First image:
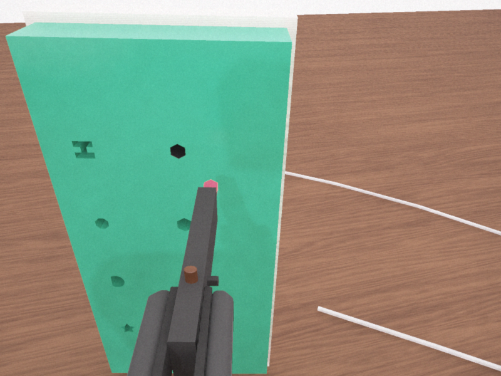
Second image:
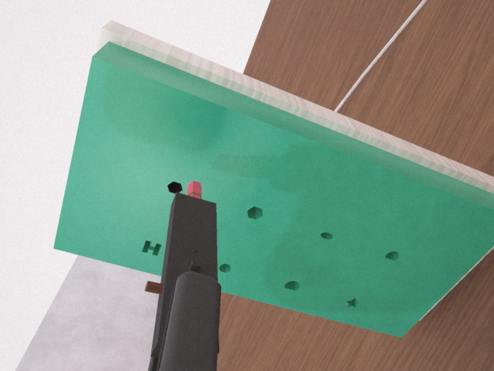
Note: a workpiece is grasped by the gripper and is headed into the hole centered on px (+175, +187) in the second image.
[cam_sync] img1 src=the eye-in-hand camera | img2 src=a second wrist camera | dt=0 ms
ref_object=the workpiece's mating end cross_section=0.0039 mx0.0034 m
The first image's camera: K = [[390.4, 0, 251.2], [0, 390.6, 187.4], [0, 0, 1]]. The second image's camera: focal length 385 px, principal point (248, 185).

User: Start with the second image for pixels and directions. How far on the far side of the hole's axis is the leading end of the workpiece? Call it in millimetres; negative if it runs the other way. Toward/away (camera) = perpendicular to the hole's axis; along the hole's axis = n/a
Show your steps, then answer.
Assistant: The second image: tip at (194, 186), hole at (175, 187)
The first image: tip at (211, 185), hole at (177, 151)
Let g be the gap along the axis, d the offset away from the second image's camera, and s the offset to the right in the second image
s ≈ 5.3 mm
In the second image it looks -1.4 mm out along the axis: 0.57 g + 0.82 d - 0.03 s = -1.4
In the first image it looks 10.5 mm across the axis (right is positive): -0.87 d + 0.49 s = 10.5
Solving: g = 10.9 mm, d = -9.1 mm
Final answer: -9.1

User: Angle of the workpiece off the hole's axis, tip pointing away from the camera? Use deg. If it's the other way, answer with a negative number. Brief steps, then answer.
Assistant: Tip at (194, 186)
20 mm back along its center line: (191, 238)
If it were straight, that would be at (187, 236)
The difference has a component of 1.5 px away from the camera
At about 3.47 px/mm, that's 1.5 / 3.47 = 0.4 mm
Its rear end leans asin(0.4 / 20) = 1° that way, so its tip points towards the camera
Final answer: -1

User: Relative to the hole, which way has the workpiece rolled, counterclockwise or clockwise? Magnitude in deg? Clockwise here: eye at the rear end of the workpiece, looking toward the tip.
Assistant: 0°

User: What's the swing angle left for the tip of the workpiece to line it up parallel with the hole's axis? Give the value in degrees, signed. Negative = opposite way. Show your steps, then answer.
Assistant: Tip at (194, 186)
20 mm back along its center line: (191, 238)
If it were straight, that would be at (187, 236)
The difference has a component of 4.2 px right
At about 4.59 px/mm, that's 4.2 / 4.59 = 0.9 mm
Its rear end leans asin(0.9 / 20) = 3° that way, so its tip points left
Final answer: -3
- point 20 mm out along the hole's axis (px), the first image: (164, 193)
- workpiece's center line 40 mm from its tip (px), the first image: (190, 320)
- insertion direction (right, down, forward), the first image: [-0.01, -0.56, 0.83]
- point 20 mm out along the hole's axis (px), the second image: (165, 231)
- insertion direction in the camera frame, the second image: [-0.04, -0.55, 0.83]
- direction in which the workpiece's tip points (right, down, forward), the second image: [-0.08, -0.58, 0.81]
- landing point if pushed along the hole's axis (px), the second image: (197, 165)
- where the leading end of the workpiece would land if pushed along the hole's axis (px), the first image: (214, 163)

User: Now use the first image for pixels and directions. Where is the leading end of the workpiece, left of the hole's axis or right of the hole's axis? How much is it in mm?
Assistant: right, 10.4 mm

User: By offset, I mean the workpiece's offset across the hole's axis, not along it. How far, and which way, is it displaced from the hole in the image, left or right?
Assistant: 10.4 mm right
